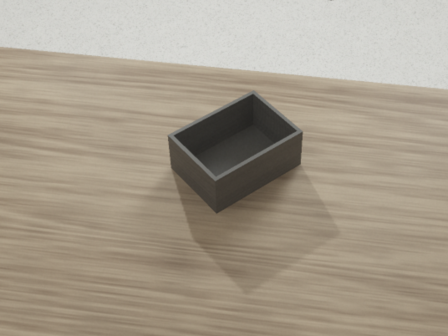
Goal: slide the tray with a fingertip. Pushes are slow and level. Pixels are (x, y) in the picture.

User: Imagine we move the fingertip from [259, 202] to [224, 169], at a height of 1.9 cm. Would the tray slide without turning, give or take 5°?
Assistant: No.
